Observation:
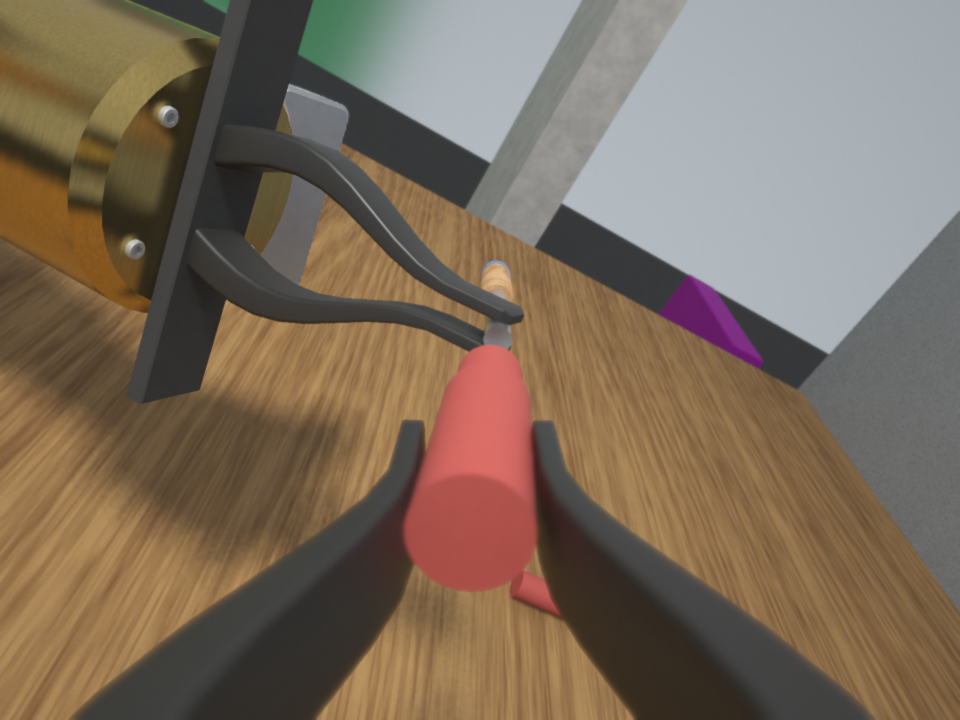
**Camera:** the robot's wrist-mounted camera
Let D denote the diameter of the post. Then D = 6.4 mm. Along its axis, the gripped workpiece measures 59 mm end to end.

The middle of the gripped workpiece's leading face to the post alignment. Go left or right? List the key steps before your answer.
Leading end at (490, 376), post at (497, 340)
Gap along the axis ≈ 24.7 mm
Pushed straight on, it lands at (490, 343)
Its miss has a component of 7.3 px left
Scale that way ≈ 4.43 px/mm
Offset = 7.3 / 4.43 = 1.6 mm
=> right

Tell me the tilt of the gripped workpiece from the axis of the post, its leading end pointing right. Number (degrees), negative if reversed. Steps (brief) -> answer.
Leading end at (490, 376)
50 mm back along its center line: (474, 498)
If it were straight, that would be at (489, 496)
The difference has a component of 14.4 px left
At about 7.96 px/mm, that's 14.4 / 7.96 = 1.8 mm
Its tail end leans asin(1.8 / 50) = 2° that way, so its leading end points right
=> 2
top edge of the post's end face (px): (497, 326)
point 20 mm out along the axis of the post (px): (498, 365)
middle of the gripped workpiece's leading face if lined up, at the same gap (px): (498, 372)
